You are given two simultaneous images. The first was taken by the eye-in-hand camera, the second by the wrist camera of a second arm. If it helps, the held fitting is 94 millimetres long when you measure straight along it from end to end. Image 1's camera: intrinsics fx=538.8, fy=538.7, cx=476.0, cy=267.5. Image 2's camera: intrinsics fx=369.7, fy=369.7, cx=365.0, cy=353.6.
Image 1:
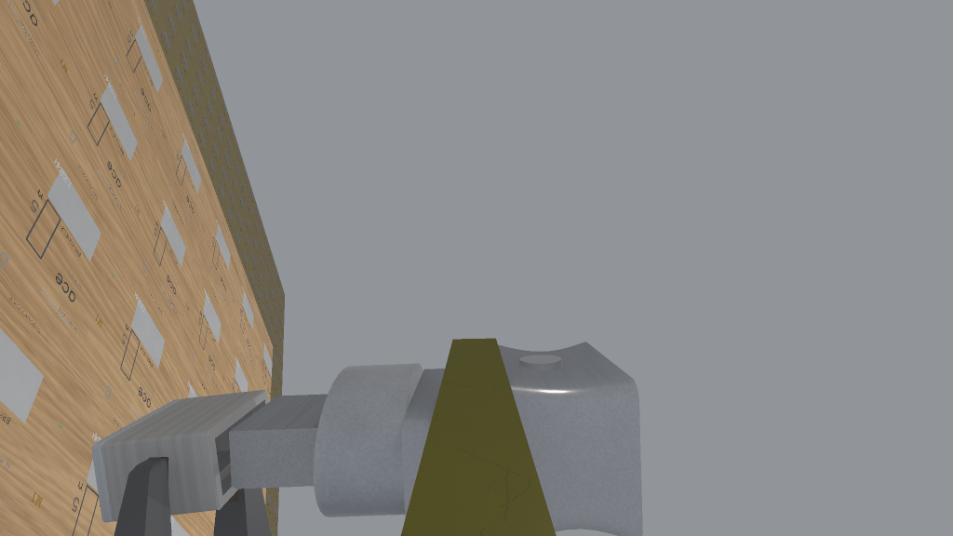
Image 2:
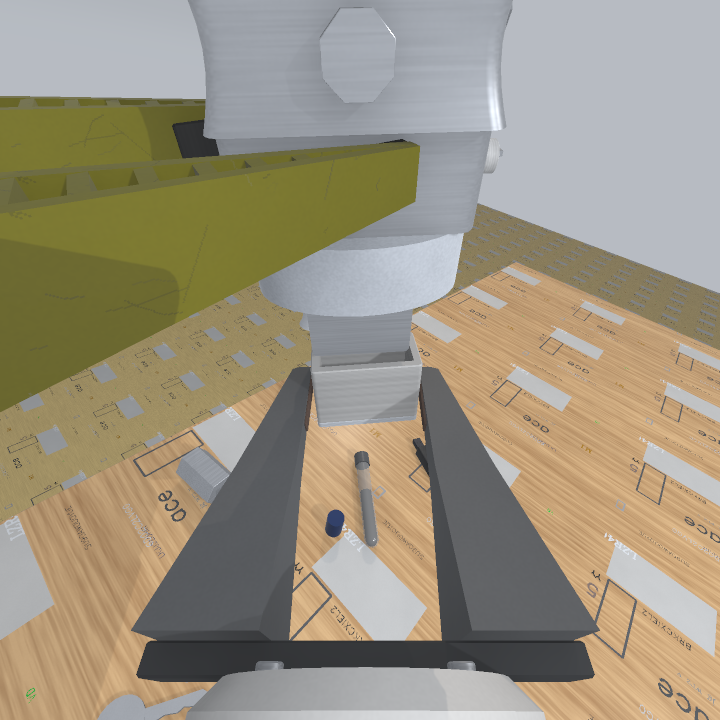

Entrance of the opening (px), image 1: [246, 442]
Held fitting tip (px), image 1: [255, 437]
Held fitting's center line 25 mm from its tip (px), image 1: [348, 434]
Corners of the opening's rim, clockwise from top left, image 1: [214, 438], [264, 399], [271, 445], [222, 495]
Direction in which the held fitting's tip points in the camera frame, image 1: [-1.00, 0.04, 0.00]
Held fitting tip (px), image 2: [360, 340]
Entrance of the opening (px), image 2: [364, 350]
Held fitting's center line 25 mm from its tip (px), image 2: [358, 277]
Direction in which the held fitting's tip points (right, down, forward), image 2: [0.01, 0.72, 0.69]
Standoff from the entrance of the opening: 3.4 mm
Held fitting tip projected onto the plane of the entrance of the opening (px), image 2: [360, 347]
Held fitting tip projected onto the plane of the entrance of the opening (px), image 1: [243, 438]
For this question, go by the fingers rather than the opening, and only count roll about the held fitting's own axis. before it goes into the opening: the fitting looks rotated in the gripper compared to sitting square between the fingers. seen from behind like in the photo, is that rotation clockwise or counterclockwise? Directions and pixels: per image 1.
clockwise
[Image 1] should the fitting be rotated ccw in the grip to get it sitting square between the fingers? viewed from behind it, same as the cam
yes
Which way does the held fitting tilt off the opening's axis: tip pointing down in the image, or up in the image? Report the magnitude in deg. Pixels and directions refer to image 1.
4° up
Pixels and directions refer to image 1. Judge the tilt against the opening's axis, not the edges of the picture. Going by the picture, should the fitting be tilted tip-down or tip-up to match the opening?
tip-down
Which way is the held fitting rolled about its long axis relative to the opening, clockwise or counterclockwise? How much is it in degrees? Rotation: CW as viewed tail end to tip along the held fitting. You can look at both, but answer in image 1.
1° clockwise
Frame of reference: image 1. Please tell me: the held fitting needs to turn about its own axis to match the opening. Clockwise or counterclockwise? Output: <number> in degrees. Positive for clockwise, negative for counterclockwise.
-1
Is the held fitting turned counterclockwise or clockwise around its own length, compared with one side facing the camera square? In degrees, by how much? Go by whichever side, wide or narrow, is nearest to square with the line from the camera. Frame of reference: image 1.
18° counterclockwise
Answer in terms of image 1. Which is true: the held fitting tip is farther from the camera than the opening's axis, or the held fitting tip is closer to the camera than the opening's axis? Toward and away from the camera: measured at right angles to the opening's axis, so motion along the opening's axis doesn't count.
Closer
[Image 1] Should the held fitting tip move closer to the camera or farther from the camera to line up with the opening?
Farther
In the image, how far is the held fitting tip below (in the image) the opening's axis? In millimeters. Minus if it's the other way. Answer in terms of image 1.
-1.0
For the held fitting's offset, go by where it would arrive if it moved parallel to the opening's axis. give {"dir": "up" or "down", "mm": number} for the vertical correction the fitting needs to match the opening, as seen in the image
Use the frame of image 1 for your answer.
{"dir": "down", "mm": 1.0}
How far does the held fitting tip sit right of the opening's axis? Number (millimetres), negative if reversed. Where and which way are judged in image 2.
-1.6
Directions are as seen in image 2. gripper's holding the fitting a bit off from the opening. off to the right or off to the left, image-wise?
to the left
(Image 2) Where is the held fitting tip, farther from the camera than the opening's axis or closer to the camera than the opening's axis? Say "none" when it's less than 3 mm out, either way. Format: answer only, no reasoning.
none
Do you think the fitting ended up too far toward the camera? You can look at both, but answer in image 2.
No
